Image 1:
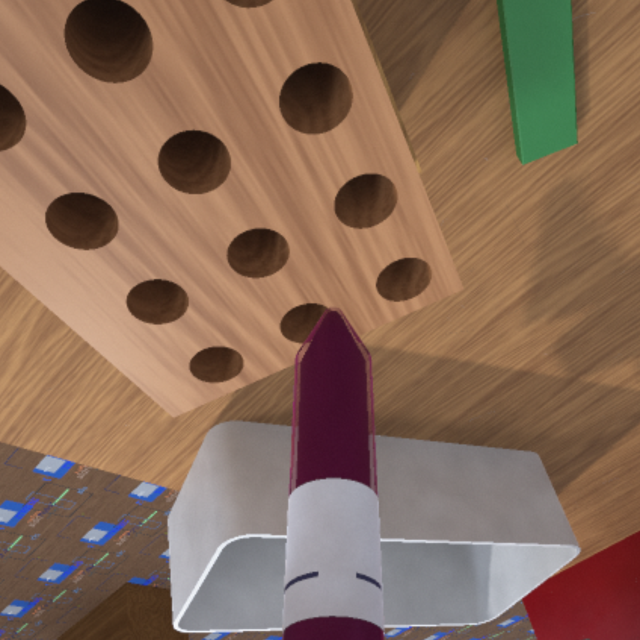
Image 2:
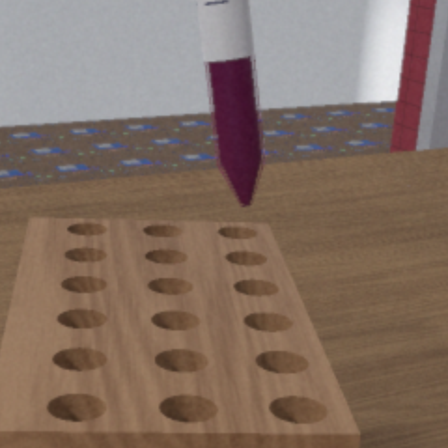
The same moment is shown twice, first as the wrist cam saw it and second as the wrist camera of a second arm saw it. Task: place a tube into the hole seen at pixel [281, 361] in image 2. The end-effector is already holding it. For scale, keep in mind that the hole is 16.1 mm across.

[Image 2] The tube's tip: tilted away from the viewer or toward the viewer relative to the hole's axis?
toward
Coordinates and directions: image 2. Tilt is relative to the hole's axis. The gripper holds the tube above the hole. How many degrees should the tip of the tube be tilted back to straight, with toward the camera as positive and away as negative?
-3°
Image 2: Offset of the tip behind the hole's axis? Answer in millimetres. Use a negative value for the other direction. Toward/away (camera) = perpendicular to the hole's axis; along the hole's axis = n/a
12
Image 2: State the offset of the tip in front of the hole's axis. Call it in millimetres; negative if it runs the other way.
-12
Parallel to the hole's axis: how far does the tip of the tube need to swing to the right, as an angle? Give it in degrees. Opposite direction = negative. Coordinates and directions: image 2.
-11
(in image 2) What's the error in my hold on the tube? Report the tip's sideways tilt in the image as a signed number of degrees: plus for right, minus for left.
11°
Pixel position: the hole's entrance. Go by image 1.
[365, 202]
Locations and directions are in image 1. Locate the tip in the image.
[333, 313]
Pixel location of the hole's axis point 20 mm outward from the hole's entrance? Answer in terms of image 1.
[385, 254]
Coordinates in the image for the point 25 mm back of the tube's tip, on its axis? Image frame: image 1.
[333, 415]
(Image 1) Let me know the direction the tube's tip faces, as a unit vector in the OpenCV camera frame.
[0.00, -0.78, 0.63]
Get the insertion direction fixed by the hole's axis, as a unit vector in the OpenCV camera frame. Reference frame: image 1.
[-0.19, -0.77, 0.61]
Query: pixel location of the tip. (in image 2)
[246, 205]
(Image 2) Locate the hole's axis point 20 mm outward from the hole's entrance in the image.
[287, 299]
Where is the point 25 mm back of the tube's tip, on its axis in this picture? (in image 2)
[236, 119]
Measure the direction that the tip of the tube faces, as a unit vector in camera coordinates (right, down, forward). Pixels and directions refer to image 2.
[0.13, 0.93, 0.34]
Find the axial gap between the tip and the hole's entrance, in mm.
44
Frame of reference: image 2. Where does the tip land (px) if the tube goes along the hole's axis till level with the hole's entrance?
[236, 342]
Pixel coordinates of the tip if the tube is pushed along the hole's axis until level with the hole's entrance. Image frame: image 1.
[297, 182]
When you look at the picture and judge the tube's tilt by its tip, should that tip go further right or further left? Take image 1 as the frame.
The tip should go further left.
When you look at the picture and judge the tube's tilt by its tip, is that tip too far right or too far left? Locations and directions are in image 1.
The tip is too far right.
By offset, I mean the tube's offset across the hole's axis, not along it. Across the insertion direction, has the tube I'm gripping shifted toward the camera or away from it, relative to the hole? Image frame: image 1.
It has shifted toward the camera.
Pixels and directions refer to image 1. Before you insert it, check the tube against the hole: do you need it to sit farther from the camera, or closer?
Farther
